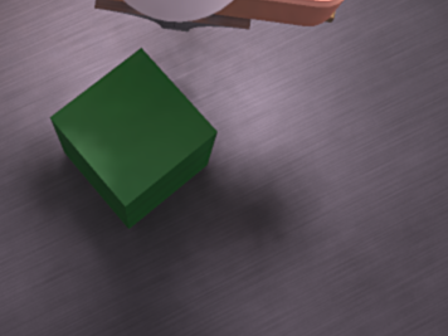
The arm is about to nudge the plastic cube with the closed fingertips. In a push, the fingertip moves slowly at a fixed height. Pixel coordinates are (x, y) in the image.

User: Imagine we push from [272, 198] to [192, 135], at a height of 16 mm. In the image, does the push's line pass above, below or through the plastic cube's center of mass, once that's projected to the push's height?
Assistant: Above it

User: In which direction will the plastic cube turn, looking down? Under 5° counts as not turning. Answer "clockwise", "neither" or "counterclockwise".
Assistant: counterclockwise
